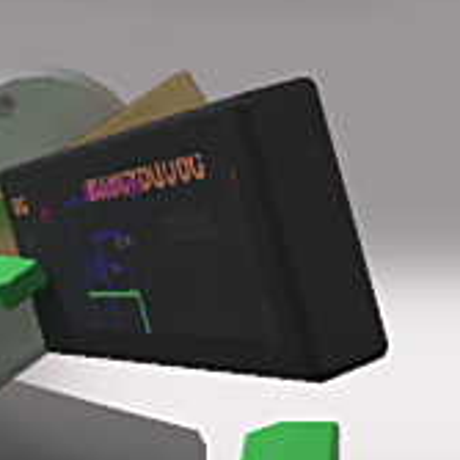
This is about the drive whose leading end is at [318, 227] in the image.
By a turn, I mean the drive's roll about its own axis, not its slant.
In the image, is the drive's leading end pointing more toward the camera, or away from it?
Toward
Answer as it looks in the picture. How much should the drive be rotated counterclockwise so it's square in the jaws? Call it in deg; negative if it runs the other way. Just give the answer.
18
